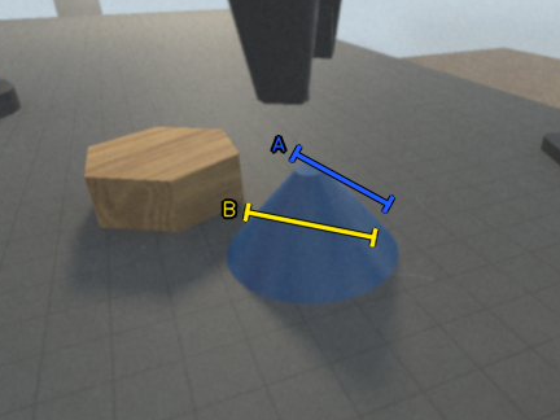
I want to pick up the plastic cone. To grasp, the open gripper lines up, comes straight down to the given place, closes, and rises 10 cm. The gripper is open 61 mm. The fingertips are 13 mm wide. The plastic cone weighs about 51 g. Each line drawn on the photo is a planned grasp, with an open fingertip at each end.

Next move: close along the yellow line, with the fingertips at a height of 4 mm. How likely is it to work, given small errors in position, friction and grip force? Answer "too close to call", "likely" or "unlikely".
unlikely
